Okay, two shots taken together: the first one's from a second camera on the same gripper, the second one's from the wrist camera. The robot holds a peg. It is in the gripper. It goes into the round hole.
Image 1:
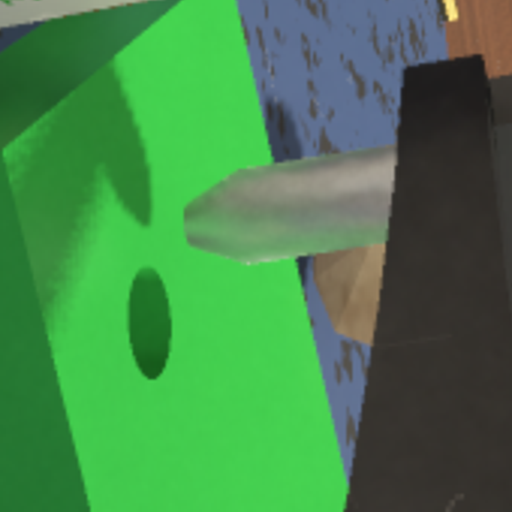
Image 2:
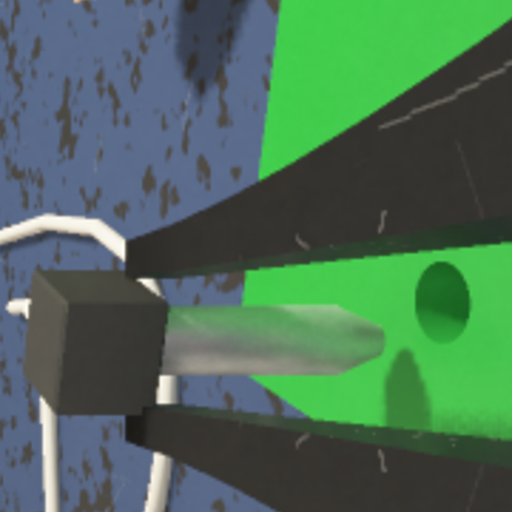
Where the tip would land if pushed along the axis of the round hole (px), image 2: (404, 339)
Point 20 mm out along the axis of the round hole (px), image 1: (342, 294)
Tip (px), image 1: (190, 225)
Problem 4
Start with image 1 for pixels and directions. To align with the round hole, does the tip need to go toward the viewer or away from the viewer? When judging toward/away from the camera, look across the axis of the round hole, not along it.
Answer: Toward
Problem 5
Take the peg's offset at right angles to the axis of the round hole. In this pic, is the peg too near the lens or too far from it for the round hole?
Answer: Too far
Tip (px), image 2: (376, 340)
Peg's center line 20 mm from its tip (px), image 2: (226, 340)
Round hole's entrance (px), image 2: (441, 302)
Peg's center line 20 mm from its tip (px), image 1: (380, 194)
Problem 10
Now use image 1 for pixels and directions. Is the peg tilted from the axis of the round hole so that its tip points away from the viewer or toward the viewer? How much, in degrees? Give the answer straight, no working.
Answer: 4.6° toward
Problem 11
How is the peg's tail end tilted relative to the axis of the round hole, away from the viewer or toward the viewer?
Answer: Away
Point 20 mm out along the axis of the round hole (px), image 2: (291, 309)
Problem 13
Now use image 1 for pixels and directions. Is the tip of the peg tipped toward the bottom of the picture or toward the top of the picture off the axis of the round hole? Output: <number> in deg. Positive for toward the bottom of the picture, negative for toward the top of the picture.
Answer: 0.5
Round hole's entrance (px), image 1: (150, 321)
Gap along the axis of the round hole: 3.9 mm
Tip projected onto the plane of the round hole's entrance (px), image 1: (154, 230)
